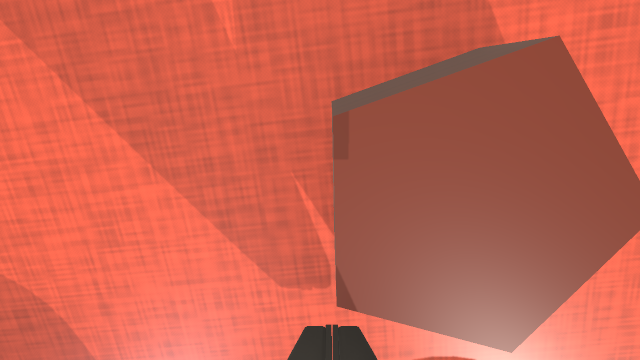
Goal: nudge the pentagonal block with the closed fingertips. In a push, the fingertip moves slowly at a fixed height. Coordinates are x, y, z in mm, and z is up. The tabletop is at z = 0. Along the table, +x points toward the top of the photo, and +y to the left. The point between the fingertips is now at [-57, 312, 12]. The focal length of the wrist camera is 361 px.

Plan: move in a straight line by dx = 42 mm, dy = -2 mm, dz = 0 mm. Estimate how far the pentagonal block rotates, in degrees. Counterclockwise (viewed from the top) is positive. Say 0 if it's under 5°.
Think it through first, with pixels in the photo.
The push goes from [332, 335] to [340, 215].
In the photo, it goes mostly up.
The center of mass is at [449, 189]. Projected to the push's height, it's at [441, 181].
The push's line passes left of the center of mass.
Pushing up, left of the center of mass, turns it clockwise.
Answer: -21
